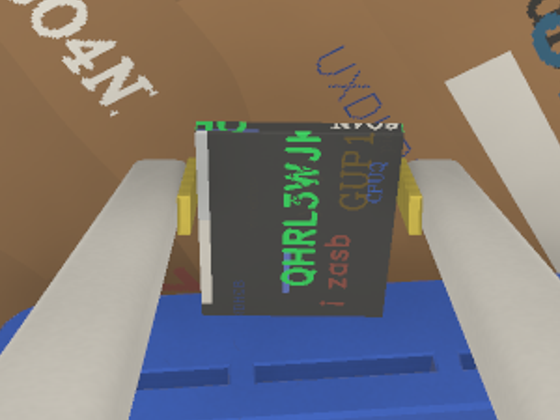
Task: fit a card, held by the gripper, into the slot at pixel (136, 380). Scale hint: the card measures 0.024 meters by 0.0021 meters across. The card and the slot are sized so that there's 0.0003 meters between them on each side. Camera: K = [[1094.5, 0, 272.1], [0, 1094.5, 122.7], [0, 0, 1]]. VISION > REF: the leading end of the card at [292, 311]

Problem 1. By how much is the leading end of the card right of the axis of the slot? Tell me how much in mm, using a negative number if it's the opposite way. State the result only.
21
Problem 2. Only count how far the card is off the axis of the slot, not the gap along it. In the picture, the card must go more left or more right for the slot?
More left
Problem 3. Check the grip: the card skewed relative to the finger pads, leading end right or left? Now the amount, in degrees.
Left, 1 degree
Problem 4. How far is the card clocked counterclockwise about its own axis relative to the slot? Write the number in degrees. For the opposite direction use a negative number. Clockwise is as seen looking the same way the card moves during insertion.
-5
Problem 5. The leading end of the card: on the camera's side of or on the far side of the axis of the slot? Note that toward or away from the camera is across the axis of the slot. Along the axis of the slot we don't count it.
Far side
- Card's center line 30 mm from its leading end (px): [299, 140]
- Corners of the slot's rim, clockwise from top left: [44, 377], [227, 366], [228, 382], [43, 394]
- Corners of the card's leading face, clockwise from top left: [202, 304], [381, 305], [382, 318], [202, 316]
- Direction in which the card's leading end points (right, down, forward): [-0.02, 0.77, 0.64]
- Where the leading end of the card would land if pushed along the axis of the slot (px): [290, 348]
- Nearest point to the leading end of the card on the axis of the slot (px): [132, 342]
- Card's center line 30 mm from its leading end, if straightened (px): [299, 140]
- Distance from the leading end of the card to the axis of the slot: 22 mm
